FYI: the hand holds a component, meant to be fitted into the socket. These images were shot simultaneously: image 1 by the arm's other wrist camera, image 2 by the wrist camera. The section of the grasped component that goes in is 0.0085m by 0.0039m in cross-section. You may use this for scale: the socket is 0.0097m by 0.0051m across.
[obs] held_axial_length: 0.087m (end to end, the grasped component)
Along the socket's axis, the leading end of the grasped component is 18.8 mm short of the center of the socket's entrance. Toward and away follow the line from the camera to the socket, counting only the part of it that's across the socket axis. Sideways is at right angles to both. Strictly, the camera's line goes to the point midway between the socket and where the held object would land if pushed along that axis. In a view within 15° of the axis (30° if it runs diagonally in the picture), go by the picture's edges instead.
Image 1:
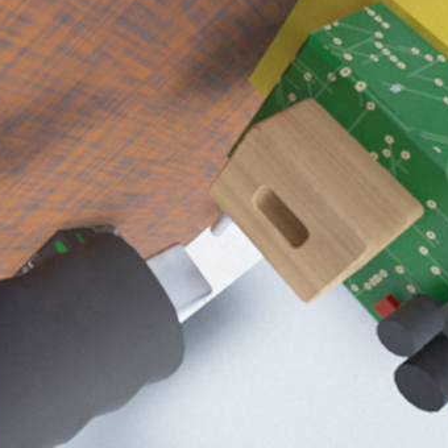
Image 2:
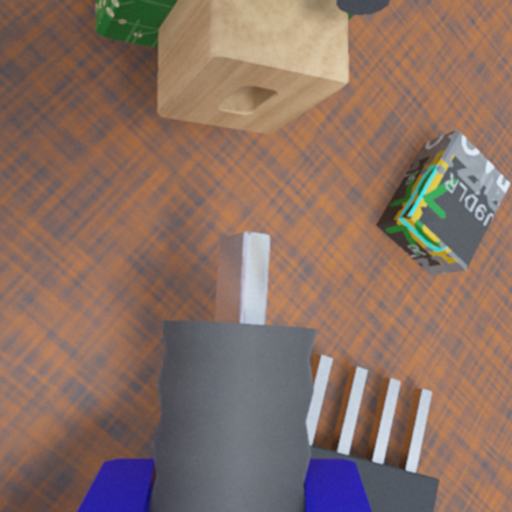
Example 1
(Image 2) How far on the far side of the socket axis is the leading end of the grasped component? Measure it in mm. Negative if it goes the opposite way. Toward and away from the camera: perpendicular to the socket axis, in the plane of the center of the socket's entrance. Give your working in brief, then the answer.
Image 2: tip at [244, 237], socket at [247, 101]
Image 1: tip at [190, 271], socket at [279, 217]
Let g be the gap along the axis, d the offset away from image 2's camera, and s the offset to the right in image 2
s ≈ -0.3 mm
In image 2 it looks 17.5 mm out along the axis: 0.93 g + 0.36 d = 17.5
In image 1 it looks -0.1 mm across the axis (down is positive): -0.82 d + 0.57 s = -0.1
Solving: g = 18.9 mm, d = -0.1 mm
Answer: -0.1

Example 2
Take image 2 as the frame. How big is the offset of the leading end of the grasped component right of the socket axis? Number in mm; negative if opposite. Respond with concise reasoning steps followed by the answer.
Tip at [244, 237], socket at [247, 101]
Gap along the axis ≈ 18.8 mm
Pushed straight in, it lands at [244, 100]
Its miss has a component of 2.4 px left
Scale that way ≈ 7.35 px/mm
Offset = 2.4 / 7.35 = 0.3 mm
Answer: -0.3

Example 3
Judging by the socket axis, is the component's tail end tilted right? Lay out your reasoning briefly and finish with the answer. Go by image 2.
Tip at [244, 237]
30 mm back along its center line: [230, 467]
If it were straight, that would be at [244, 467]
The difference has a component of 13.7 px left
At about 7.79 px/mm, that's 13.7 / 7.79 = 1.8 mm
Its tail end leans asin(1.8 / 30) = 3° that way, so its tip points right
Answer: no

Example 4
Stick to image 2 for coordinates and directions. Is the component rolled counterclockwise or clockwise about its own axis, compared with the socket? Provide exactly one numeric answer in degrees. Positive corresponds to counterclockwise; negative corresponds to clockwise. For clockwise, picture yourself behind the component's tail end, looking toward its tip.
-4
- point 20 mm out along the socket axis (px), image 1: [183, 276]
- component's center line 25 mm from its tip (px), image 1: [43, 352]
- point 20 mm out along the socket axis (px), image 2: [246, 246]
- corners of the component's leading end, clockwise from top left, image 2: [218, 238], [246, 231], [271, 235], [243, 242]
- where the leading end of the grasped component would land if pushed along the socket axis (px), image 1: [280, 215]
